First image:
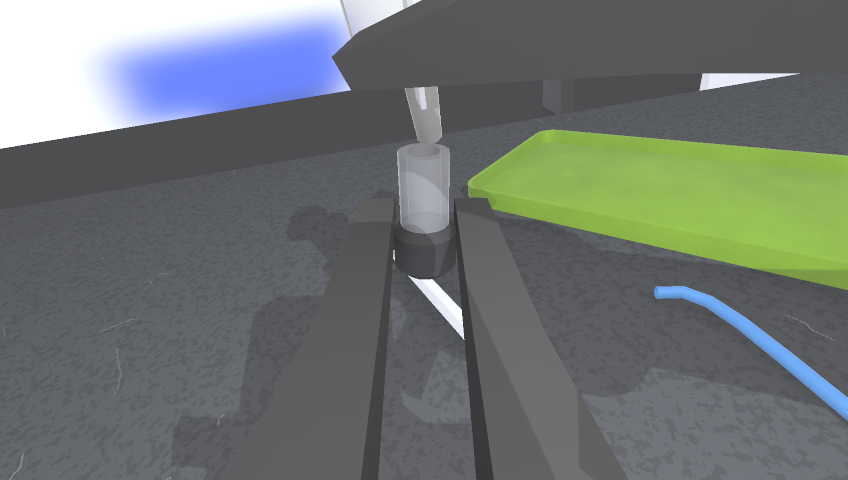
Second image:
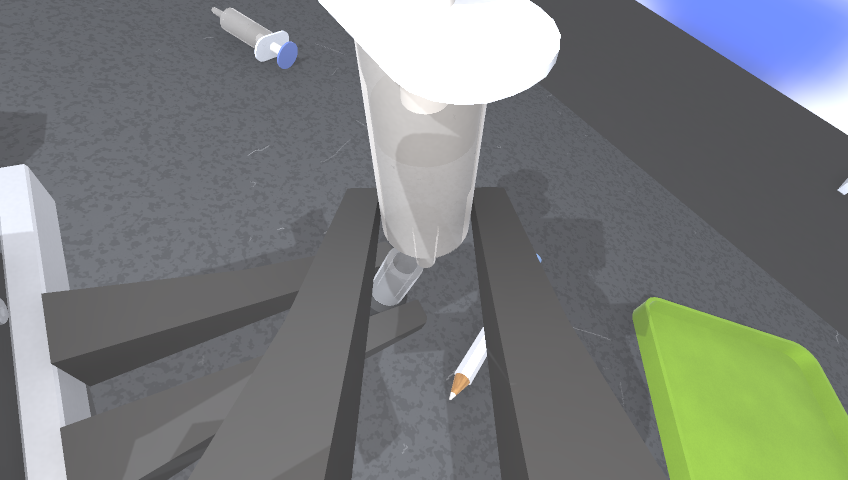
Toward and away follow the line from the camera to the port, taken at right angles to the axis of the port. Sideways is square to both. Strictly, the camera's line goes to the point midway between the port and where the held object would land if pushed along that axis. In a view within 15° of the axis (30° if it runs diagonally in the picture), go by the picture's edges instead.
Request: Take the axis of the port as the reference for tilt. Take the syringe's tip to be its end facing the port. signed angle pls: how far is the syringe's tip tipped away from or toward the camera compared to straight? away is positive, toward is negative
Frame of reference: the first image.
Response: +21°

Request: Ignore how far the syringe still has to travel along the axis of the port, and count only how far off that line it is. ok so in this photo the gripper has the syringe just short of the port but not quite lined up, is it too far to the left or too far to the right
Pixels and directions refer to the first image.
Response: too far to the right

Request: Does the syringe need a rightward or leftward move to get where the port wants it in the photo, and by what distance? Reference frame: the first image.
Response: Leftward, 1.2 mm

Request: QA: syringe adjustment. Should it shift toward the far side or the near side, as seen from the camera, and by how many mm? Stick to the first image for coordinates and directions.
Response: Near side, 4.7 mm

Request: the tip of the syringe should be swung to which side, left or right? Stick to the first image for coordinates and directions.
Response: left
